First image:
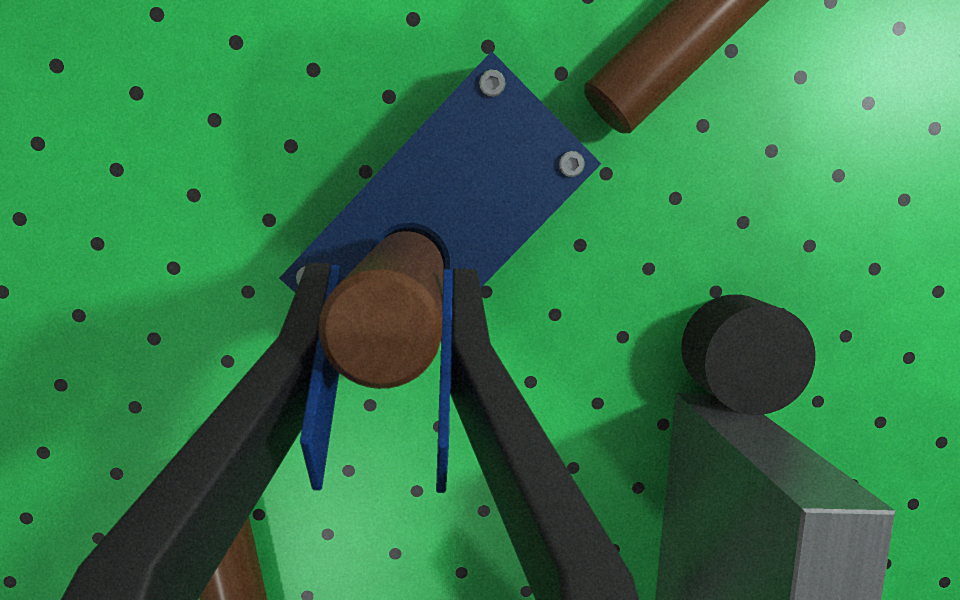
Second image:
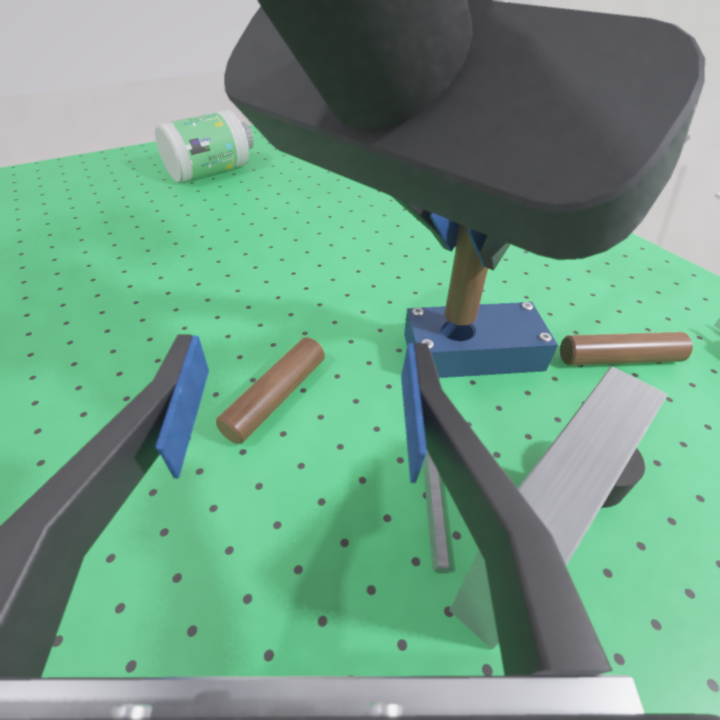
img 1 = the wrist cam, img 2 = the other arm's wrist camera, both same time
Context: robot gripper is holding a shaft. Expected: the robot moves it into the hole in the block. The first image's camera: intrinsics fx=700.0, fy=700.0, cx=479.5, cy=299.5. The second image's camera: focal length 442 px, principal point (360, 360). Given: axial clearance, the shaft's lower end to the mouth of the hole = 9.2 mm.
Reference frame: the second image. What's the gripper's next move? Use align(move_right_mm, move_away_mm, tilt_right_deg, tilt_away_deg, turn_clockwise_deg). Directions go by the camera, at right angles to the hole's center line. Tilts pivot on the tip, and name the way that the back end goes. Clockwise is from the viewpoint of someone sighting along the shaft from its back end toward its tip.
align(0.2, -0.1, 0, 0, 0)
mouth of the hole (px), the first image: (409, 263)
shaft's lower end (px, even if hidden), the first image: (406, 267)
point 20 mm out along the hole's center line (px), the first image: (405, 273)
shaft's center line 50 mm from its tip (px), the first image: (390, 306)
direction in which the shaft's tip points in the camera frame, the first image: [-0.05, -0.18, 0.98]
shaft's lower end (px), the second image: (460, 316)
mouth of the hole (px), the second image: (457, 329)
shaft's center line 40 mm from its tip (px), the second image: (473, 252)
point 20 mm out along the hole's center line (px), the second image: (463, 300)
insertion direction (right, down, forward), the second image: [-0.01, 0.71, 0.71]
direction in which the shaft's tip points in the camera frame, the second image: [0.00, 0.70, 0.71]
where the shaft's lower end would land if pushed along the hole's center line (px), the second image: (457, 328)
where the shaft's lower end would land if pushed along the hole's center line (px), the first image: (408, 263)
